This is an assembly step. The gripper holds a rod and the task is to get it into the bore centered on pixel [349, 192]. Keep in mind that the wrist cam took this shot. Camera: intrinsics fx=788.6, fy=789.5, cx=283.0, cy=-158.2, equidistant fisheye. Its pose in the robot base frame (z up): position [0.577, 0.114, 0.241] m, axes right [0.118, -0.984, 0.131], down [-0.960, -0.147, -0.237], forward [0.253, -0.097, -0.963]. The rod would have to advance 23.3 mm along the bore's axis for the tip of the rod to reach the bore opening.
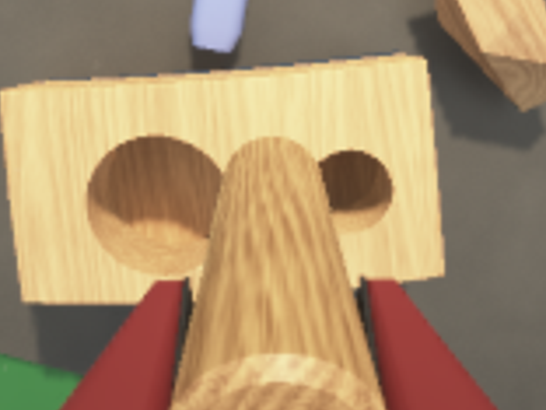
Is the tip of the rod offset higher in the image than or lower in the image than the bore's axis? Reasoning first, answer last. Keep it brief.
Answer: Leading end at [272, 180], bore at [349, 192]
Gap along the axis ≈ 23.3 mm
Pushed straight in, it lands at [272, 162]
Its miss has a component of 30.6 px toward the top of the picture
Scale that way ≈ 3.88 px/mm
Offset = 30.6 / 3.88 = 7.9 mm
=> Higher
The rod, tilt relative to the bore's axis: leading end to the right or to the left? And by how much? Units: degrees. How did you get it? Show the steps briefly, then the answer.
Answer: Leading end at [272, 180]
50 mm back along its center line: [273, 260]
If it were straight, that would be at [272, 241]
The difference has a component of 1.4 px to the right
At about 6.45 px/mm, that's 1.4 / 6.45 = 0.2 mm
Its rear end leans asin(0.2 / 50) = 0° that way
=> 0 deg
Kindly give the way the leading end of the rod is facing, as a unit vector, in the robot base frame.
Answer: [0.09, -0.10, -0.99]
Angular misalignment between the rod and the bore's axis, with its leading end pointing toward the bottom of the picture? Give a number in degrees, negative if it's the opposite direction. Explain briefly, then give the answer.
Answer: Leading end at [272, 180]
50 mm back along its center line: [273, 260]
If it were straight, that would be at [272, 241]
The difference has a component of 18.7 px toward the bottom of the picture
At about 5.92 px/mm, that's 18.7 / 5.92 = 3.2 mm
Its rear end leans asin(3.2 / 50) = 4° that way, so its leading end points toward the top of the picture
=> -4
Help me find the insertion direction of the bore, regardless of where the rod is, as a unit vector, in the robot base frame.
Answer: [0.02, -0.11, -0.99]
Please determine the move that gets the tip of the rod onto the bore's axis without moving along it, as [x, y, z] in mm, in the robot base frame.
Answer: [-5.6, -19.7, 2.1]
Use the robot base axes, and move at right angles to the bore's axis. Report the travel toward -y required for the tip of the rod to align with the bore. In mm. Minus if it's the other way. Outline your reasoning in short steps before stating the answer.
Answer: Move to the right ≈ 19.0 mm, along [0.12, -0.99, 0.12]
Move toward the bottom of the picture ≈ 7.9 mm, along [-0.99, -0.12, -0.01]
y: 19.0 × -0.99 + 7.9 × -0.12 = -19.8 mm
=> 19.8
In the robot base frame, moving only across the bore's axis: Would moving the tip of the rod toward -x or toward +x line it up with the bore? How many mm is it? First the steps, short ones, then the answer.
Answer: Move to the right ≈ 19.0 mm, along [0.12, -0.99, 0.12]
Move toward the bottom of the picture ≈ 7.9 mm, along [-0.99, -0.12, -0.01]
x: 19.0 × 0.12 + 7.9 × -0.99 = -5.5 mm
=> 5.5 mm -x
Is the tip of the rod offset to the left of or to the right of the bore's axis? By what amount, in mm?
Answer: 19.0 mm left
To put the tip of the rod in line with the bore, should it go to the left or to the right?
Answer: Right
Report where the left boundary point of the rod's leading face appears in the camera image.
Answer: [232, 180]
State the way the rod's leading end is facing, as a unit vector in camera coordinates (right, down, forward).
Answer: [-0.02, 0.17, 0.99]
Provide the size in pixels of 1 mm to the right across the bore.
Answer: 4.0
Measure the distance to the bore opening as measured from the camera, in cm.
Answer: 20.1 cm
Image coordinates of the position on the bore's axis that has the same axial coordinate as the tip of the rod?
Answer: [359, 213]
